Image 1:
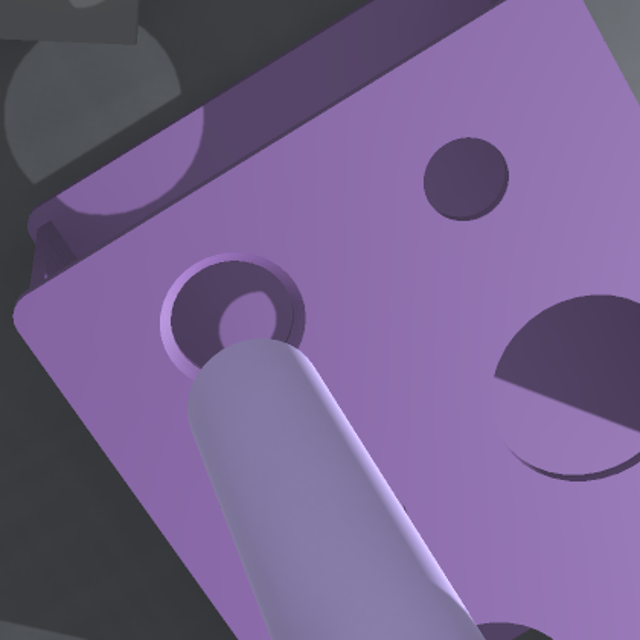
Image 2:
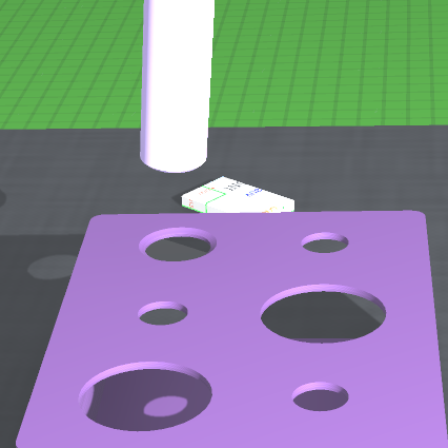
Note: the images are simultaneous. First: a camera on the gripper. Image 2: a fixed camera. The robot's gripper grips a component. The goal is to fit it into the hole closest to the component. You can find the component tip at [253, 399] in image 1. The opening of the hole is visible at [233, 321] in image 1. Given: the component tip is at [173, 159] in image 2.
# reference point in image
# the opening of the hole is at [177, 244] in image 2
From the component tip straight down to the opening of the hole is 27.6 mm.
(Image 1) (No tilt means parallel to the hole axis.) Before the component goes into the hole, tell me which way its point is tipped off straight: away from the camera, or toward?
Toward

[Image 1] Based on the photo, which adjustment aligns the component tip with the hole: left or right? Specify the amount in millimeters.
0 mm

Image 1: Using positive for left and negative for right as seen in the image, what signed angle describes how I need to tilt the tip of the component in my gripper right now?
-6°

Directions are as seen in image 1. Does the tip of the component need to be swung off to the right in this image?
Yes.
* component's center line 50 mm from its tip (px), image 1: [359, 611]
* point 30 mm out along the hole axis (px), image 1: [254, 405]
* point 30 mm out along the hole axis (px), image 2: [172, 151]
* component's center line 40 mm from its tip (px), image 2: [178, 28]
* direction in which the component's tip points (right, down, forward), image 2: [0.00, 0.81, 0.58]
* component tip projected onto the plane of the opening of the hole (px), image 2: [177, 244]
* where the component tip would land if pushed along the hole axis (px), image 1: [234, 323]
